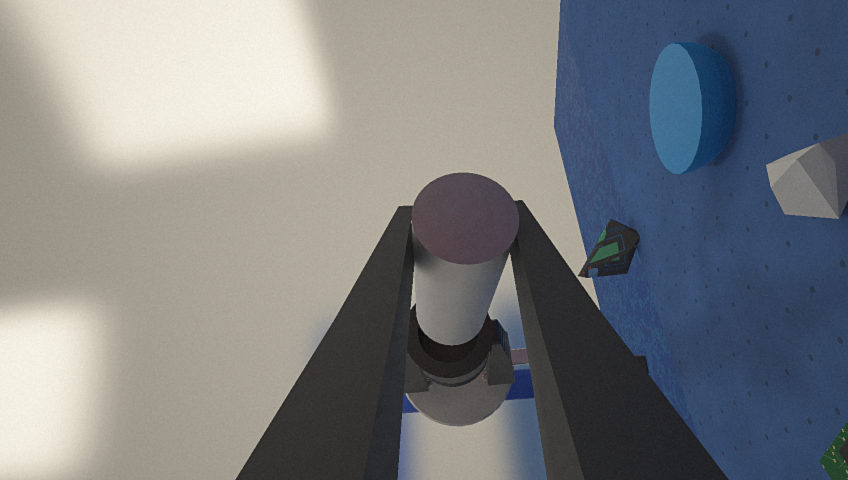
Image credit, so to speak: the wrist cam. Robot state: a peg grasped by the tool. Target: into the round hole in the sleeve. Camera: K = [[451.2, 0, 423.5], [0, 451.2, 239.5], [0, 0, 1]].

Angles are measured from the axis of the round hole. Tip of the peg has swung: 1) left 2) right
1

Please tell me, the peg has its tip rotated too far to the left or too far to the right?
Too far to the left.

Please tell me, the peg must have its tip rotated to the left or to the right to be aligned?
To the right.

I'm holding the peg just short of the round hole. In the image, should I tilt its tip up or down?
Up

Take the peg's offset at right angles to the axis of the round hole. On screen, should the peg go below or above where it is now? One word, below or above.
below

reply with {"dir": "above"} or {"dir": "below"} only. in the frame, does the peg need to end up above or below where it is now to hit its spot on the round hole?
{"dir": "below"}

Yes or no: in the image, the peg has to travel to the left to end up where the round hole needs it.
Yes
